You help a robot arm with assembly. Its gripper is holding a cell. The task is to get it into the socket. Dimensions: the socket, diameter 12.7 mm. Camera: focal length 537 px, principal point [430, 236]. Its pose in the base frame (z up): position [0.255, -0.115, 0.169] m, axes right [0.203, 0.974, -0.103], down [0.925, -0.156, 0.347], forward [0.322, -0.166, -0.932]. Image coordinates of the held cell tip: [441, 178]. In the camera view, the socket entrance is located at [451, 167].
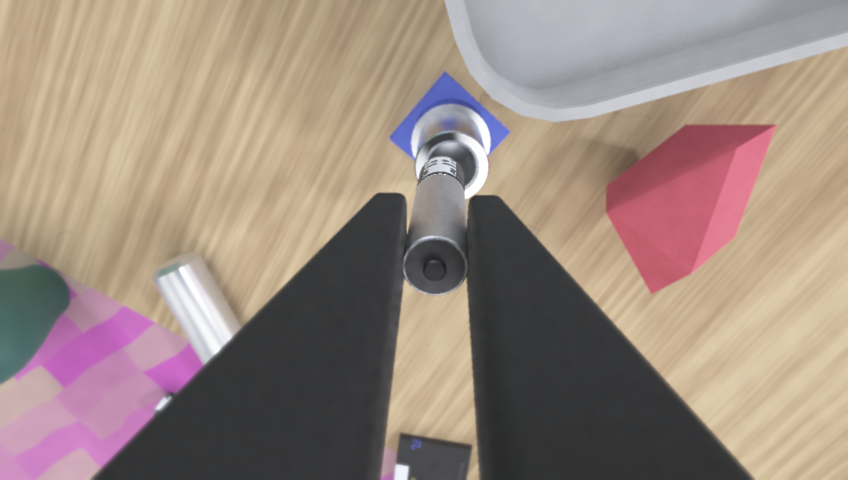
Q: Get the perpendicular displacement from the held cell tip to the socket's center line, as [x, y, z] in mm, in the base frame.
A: [2.4, 2.1, -0.3]
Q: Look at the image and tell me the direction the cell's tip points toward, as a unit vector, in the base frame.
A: [-0.08, -0.04, -1.00]
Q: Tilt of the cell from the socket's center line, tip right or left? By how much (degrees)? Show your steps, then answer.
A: Tip at [441, 178]
30 mm back along its center line: [437, 231]
If it were straight, that would be at [441, 231]
The difference has a component of 3.6 px left
At about 5.59 px/mm, that's 3.6 / 5.59 = 0.6 mm
Its tail end leans asin(0.6 / 30) = 1° that way, so its tip points right
Final answer: 1° right
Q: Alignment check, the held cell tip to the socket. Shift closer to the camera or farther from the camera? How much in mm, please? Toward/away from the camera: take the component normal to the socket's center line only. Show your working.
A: Tip at [441, 178], socket at [451, 167]
Gap along the axis ≈ 14.3 mm
Pushed straight in, it lands at [441, 160]
Its miss has a component of 7.5 px closer to the camera
Scale that way ≈ 3.79 px/mm
Offset = 7.5 / 3.79 = 2.0 mm
Final answer: 2.0 mm farther
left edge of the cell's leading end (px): [419, 178]
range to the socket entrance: 13.8 cm
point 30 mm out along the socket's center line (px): [453, 211]
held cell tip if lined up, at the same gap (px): [452, 186]
